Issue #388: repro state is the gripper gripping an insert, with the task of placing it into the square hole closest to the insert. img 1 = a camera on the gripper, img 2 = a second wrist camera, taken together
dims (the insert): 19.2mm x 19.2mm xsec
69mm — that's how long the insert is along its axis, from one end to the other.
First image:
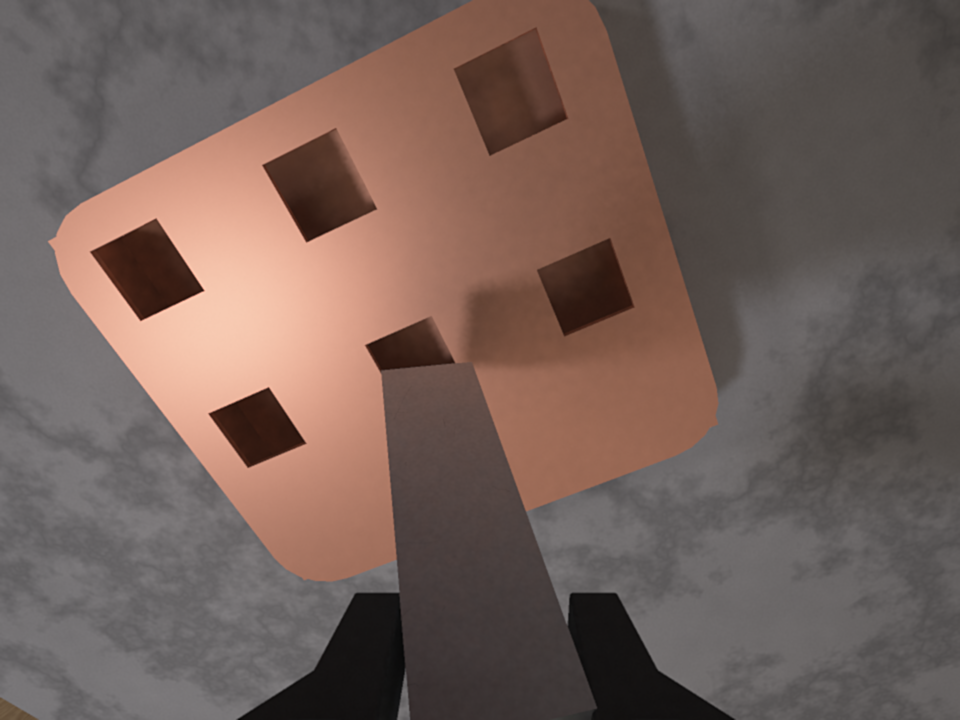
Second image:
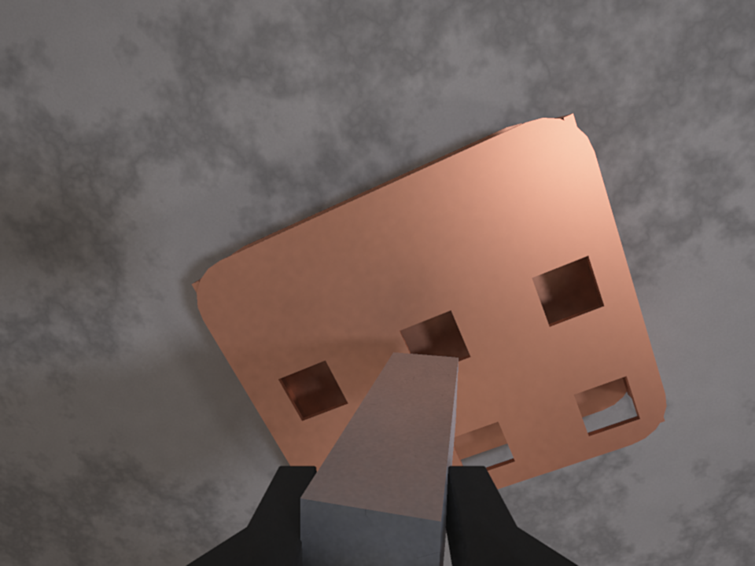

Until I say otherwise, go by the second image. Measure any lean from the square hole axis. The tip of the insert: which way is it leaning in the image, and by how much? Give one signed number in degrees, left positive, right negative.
-8.9°
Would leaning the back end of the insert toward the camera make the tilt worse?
Yes
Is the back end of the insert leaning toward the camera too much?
Yes
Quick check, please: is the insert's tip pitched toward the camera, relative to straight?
No
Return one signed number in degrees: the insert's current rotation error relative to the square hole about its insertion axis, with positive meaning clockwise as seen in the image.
24.0
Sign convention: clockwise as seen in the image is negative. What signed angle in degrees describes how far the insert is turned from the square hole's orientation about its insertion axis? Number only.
-24.0
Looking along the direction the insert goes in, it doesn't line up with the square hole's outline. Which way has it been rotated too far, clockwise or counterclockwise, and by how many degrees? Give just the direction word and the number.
clockwise 24.0
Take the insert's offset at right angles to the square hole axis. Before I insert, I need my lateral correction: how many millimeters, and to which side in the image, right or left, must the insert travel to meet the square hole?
6.0 mm, right
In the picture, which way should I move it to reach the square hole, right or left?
right
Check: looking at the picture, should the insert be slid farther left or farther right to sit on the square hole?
Farther right
